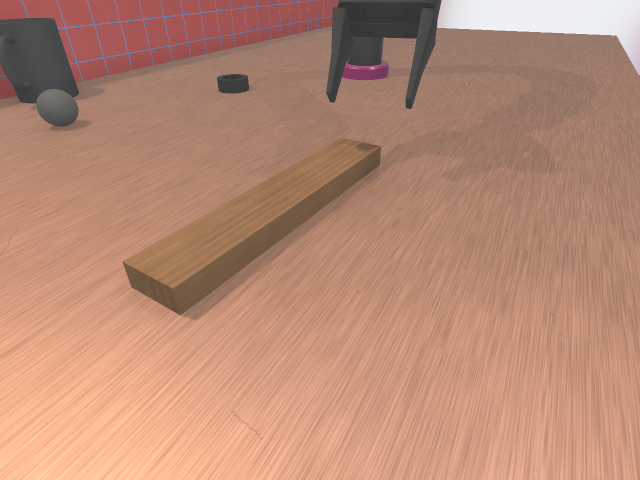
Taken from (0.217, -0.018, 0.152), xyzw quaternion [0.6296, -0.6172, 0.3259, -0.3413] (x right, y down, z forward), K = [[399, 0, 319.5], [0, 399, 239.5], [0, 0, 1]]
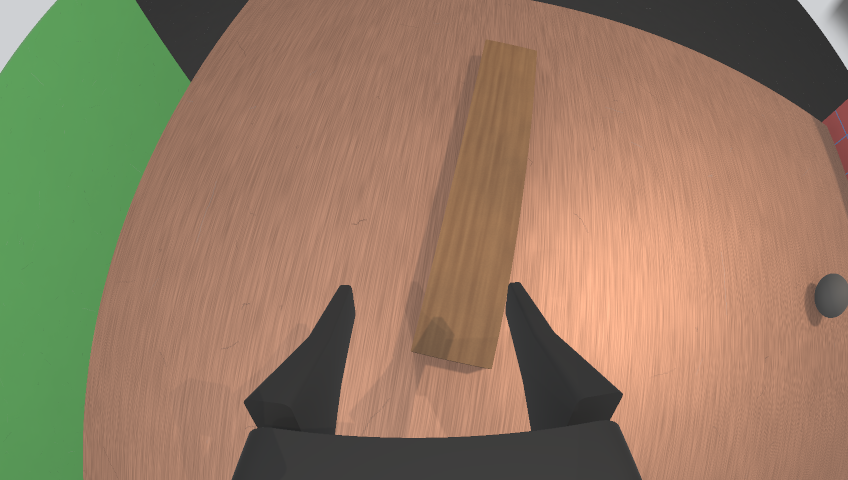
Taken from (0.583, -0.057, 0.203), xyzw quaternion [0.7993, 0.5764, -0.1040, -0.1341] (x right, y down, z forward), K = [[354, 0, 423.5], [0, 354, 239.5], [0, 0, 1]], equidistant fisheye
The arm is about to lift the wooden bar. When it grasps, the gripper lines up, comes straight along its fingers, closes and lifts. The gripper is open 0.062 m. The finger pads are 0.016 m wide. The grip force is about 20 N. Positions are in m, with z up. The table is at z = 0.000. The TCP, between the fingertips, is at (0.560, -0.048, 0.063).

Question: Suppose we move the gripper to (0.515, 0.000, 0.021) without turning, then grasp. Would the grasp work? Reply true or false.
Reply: true

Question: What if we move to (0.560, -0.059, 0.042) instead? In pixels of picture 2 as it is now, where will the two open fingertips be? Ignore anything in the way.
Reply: (342, 314) and (475, 313)

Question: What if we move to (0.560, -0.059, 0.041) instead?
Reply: (341, 314) and (475, 313)

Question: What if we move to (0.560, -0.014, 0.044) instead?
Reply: (434, 284) and (562, 280)

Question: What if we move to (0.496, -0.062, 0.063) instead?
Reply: (296, 180) and (426, 175)
